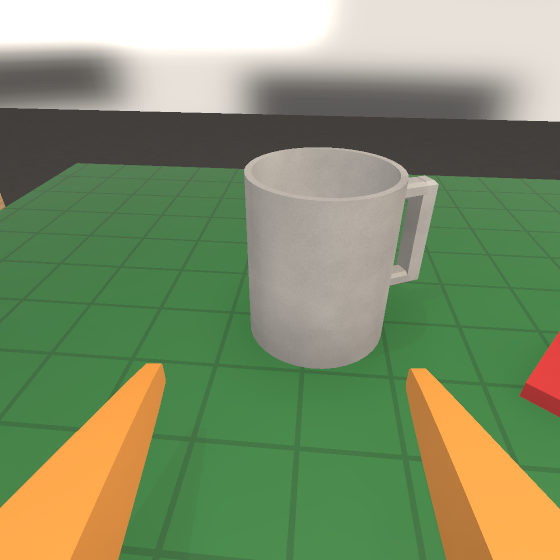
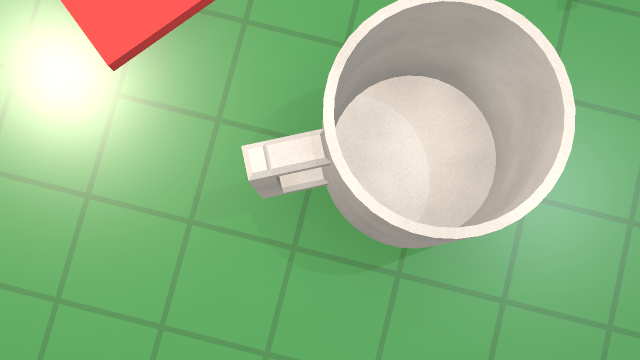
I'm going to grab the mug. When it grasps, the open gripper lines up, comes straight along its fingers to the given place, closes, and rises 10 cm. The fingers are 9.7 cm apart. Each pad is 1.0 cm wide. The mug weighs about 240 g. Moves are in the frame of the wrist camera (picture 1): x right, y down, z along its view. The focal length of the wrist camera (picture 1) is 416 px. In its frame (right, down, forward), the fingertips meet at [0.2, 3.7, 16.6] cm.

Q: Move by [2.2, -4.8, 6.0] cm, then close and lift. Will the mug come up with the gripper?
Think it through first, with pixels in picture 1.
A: Open fingertips: [235, 260] and [413, 262]
Their height above the table: 4.8 cm
Way in: clear.
The fingers overlap it by 3.2 cm from their tips.
Width at the pads: 7.7 cm
Once gripped, the pads press on it about 10° from head-on.
Weight: about 240 g
Center of mass: [328, 263]
The pads can hold that.
Answer: Yes.

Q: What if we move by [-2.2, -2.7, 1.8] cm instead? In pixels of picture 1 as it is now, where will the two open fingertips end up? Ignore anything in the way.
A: [124, 302] and [344, 306]

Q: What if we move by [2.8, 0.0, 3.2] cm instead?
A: [241, 356] and [445, 360]

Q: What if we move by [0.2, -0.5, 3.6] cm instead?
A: [189, 346] and [389, 349]
